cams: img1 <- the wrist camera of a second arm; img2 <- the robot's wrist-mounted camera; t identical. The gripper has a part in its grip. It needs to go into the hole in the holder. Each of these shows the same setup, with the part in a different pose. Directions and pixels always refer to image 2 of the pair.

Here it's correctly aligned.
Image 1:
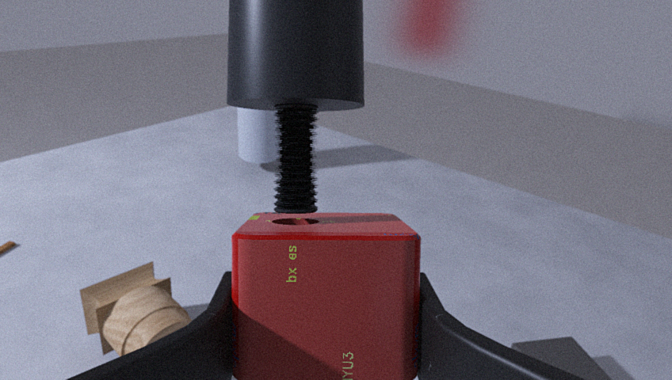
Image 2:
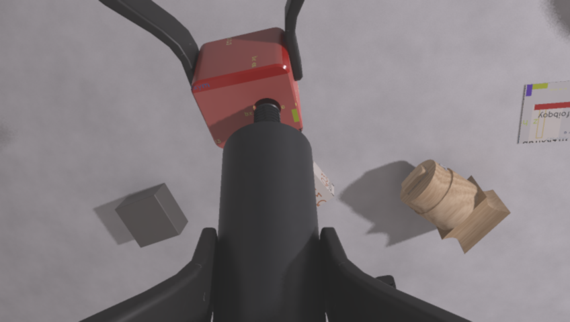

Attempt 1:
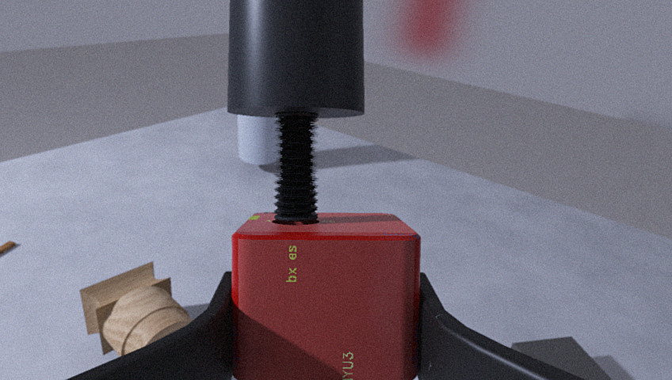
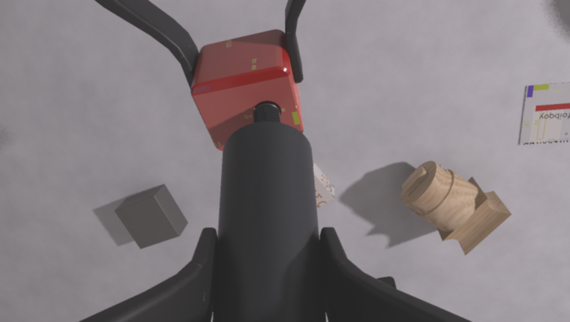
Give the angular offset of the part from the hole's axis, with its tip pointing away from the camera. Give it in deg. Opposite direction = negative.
0
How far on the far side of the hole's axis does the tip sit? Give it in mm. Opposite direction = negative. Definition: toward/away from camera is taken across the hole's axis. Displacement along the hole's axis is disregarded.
0.0
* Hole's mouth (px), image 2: (267, 112)
